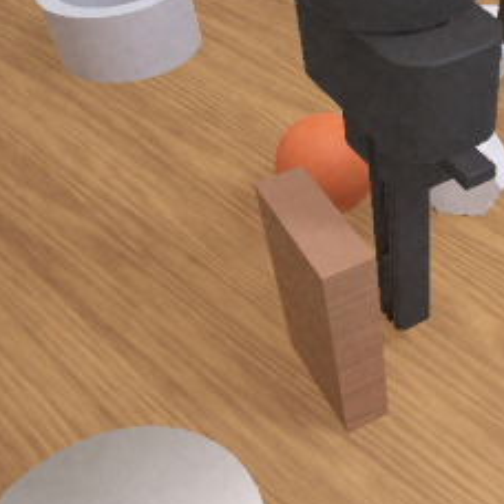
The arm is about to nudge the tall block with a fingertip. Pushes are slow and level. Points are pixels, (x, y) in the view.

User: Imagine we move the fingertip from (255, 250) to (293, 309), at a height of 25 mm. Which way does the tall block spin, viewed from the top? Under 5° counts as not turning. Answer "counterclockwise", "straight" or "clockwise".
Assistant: straight
